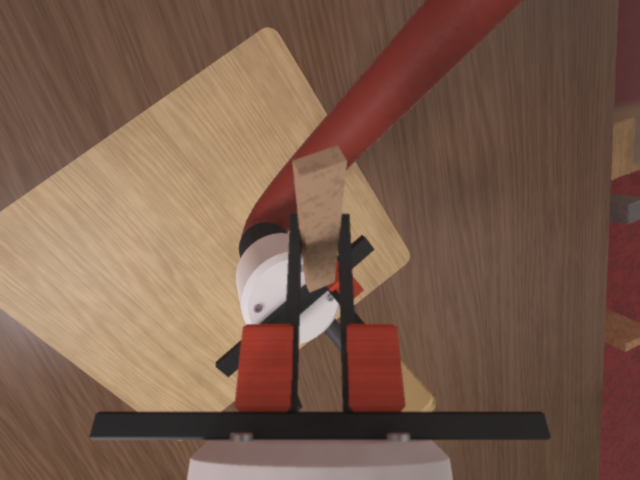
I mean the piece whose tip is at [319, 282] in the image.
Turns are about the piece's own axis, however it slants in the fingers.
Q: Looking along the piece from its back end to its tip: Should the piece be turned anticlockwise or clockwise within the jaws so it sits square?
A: clockwise

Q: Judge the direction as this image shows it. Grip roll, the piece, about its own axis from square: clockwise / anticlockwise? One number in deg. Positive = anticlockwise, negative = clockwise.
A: 24

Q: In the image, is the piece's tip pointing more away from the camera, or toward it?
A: away

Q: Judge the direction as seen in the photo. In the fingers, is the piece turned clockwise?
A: no
